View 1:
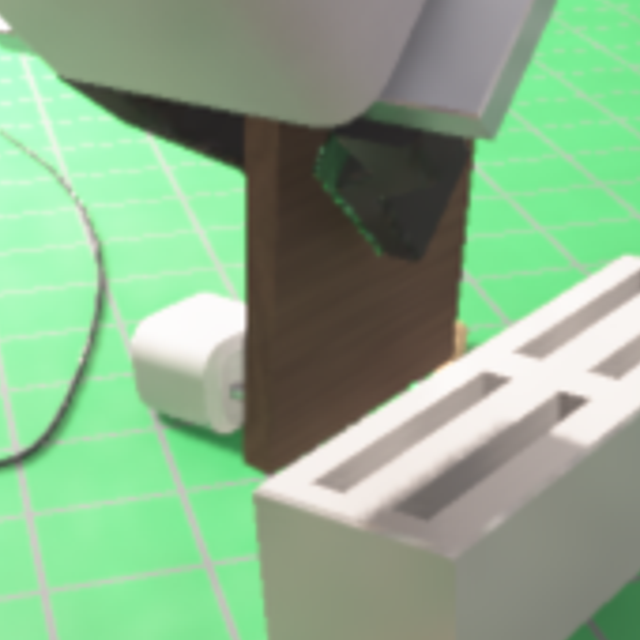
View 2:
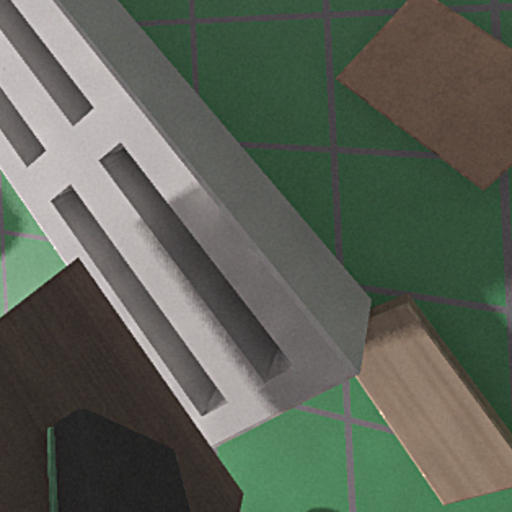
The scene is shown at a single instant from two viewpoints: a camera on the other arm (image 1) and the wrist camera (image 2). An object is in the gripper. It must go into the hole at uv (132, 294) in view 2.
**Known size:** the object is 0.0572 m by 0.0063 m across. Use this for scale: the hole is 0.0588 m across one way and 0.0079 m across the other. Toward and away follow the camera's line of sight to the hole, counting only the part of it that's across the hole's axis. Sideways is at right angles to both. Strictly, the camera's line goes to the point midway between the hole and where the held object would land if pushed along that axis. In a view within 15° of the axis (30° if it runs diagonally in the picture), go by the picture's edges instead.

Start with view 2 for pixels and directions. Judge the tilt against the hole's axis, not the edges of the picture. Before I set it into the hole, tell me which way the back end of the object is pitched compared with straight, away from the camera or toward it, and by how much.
Toward the camera by 7°
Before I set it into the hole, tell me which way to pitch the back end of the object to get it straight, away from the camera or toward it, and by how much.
Away from the camera by 7°
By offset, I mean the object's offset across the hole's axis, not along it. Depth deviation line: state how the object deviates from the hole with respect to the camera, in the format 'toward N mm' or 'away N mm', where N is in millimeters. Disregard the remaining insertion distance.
away 7.4 mm
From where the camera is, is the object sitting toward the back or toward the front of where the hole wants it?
back
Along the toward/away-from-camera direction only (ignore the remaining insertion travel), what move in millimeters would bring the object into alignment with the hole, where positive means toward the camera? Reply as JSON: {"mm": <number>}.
{"mm": 7.4}
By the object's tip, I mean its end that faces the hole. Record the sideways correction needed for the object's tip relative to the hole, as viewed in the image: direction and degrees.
Right, 2°
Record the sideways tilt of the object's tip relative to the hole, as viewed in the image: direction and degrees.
Left, 2°
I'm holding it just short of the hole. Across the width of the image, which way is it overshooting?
To the right.
